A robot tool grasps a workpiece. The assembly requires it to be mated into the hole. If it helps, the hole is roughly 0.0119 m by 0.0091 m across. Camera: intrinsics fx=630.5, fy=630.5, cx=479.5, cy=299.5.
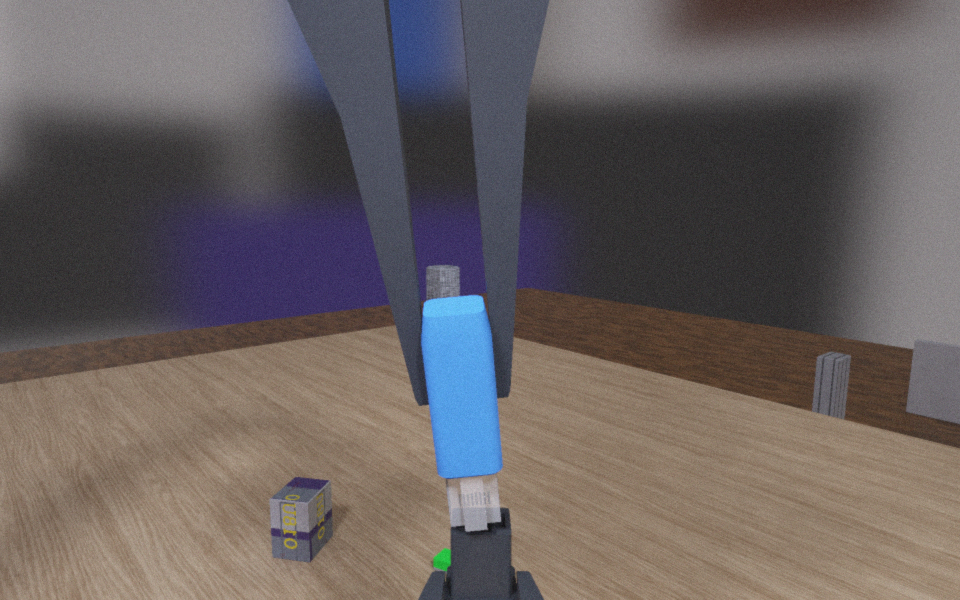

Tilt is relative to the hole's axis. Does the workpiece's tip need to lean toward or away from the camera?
It needs to lean toward the camera.
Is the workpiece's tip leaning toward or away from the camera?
It's leaning away from the camera.
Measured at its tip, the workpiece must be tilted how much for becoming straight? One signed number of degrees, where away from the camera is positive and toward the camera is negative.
-11°
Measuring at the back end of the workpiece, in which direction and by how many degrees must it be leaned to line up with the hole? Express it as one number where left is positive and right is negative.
-5°
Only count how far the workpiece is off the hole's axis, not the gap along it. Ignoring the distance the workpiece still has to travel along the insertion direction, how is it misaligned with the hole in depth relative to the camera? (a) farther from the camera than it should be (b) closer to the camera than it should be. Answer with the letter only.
b
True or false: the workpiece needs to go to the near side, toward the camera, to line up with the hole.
False
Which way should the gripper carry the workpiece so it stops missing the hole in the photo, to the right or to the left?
It should carry it to the right.
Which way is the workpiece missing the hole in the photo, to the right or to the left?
It's missing it to the left.
